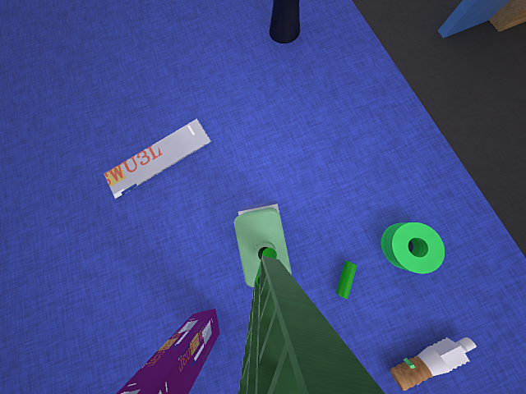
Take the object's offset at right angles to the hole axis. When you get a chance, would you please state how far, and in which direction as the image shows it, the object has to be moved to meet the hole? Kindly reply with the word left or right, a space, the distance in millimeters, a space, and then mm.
left 2.4 mm
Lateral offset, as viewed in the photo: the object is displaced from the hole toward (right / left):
Right
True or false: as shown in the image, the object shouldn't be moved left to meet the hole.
False
